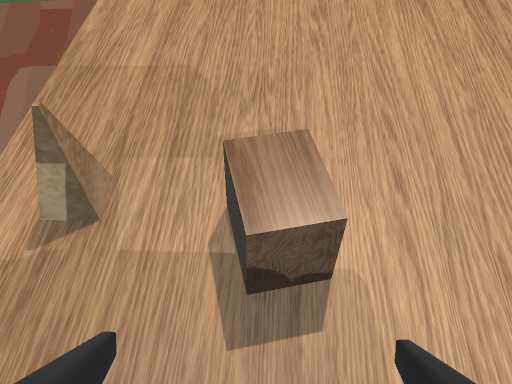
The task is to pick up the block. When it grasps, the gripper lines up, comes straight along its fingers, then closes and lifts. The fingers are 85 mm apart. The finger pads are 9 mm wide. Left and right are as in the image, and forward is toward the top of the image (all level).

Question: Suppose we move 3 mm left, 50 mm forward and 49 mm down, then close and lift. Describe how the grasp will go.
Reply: A finger catches its edge, and pushes it aside.
